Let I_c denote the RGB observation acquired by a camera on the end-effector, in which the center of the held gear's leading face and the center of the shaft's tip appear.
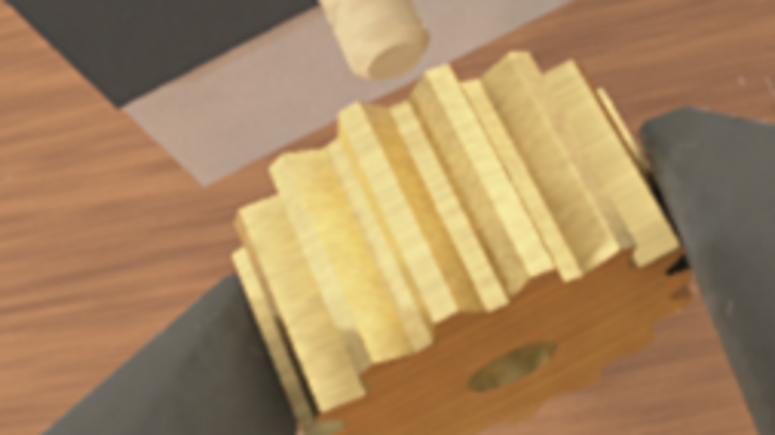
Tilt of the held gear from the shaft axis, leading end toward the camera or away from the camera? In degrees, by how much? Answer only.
Away, 1.4°
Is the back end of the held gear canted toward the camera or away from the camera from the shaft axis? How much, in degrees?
Toward, 1.4°
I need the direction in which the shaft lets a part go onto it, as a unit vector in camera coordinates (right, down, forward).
[-0.38, -0.79, 0.48]
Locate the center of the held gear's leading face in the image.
[423, 185]
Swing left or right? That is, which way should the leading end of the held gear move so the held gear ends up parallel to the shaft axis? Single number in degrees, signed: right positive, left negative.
+0.6
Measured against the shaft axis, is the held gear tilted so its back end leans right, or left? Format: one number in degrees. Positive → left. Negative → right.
-0.6
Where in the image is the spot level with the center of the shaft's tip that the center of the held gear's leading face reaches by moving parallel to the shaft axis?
[369, 72]
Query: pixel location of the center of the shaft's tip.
[395, 61]
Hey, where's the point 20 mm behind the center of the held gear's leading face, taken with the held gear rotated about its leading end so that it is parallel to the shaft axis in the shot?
[499, 346]
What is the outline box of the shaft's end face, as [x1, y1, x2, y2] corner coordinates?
[367, 43, 422, 80]
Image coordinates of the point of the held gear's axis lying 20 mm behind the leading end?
[501, 344]
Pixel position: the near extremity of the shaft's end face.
[389, 47]
